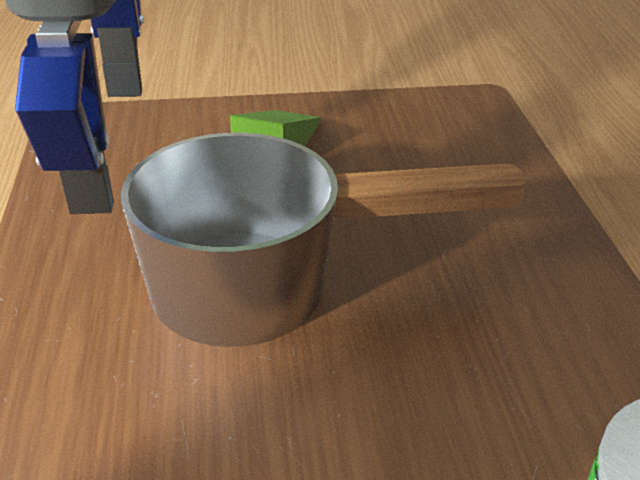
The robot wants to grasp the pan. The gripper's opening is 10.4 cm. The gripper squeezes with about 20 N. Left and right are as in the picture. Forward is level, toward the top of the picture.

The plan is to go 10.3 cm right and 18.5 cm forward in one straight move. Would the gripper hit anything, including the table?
No
